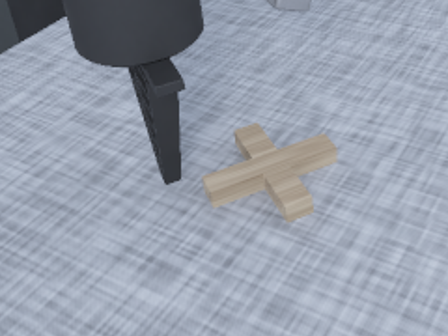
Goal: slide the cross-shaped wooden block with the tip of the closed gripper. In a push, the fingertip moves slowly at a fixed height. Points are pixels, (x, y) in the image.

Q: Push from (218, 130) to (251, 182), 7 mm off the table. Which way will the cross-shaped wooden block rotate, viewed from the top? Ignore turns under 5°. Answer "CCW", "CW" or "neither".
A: CCW

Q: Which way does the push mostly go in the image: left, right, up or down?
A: down
